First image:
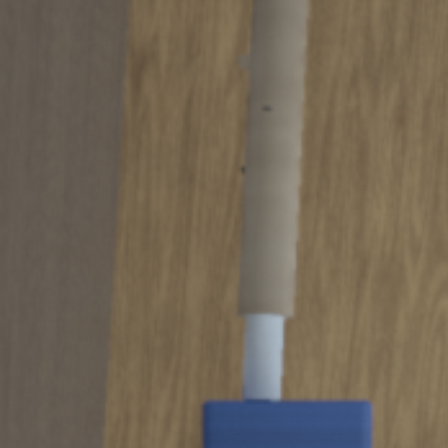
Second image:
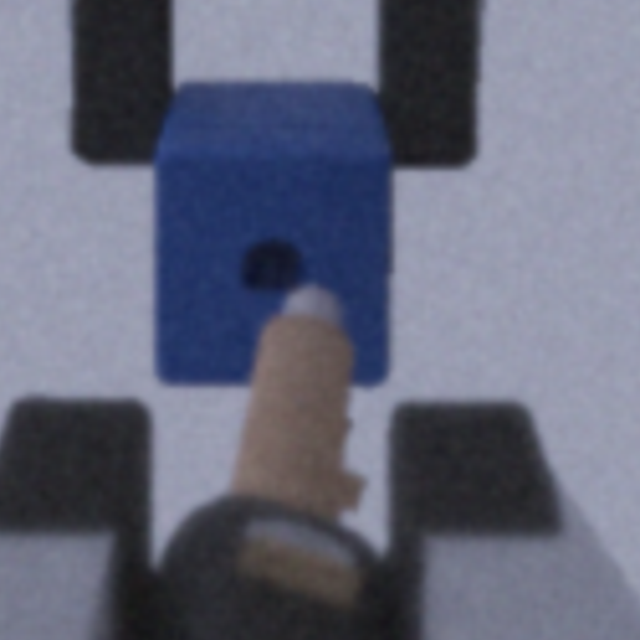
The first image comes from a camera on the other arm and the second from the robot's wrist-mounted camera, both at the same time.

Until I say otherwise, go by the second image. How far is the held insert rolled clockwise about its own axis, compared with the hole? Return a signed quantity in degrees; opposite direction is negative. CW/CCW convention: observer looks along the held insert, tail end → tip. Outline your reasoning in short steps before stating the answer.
Across its tip, its midline runs from (284, 305) to (339, 324)
Matched to the hole, that would run from (283, 314) to (340, 315)
So it's rolled about 18° clockwise
Answer: 18

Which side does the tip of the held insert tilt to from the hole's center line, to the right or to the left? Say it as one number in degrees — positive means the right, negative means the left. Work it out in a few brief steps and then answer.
Tip at (311, 315)
50 mm back along its center line: (276, 565)
If it were straight, that would be at (325, 563)
The difference has a component of 49.4 px to the left
At about 21.35 px/mm, that's 49.4 / 21.35 = 2.3 mm
Its tail end leans asin(2.3 / 50) = 3° that way, so its tip points to the right
Answer: 3

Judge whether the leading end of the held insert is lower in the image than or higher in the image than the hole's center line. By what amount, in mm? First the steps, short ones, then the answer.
Tip at (311, 315), hole at (273, 271)
Gap along the axis ≈ 0.6 mm
Pushed straight in, it lands at (311, 313)
Its miss has a component of 42.1 px toward the bottom of the picture
Scale that way ≈ 14.73 px/mm
Offset = 42.1 / 14.73 = 2.9 mm
Answer: lower, 2.9 mm

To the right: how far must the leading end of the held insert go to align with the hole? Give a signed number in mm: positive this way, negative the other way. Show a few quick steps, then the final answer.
Tip at (311, 315), hole at (273, 271)
Gap along the axis ≈ 0.6 mm
Pushed straight in, it lands at (311, 313)
Its miss has a component of 38.5 px to the right
Scale that way ≈ 14.96 px/mm
Offset = 38.5 / 14.96 = 2.6 mm
Answer: -2.6
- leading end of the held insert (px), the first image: (261, 400)
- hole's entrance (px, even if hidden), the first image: (286, 404)
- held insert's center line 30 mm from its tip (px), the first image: (274, 109)
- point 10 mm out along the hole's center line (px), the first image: (286, 304)
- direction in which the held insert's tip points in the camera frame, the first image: [-0.05, 1.00, -0.04]
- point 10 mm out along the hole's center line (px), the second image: (272, 305)
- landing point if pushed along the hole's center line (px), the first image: (261, 405)
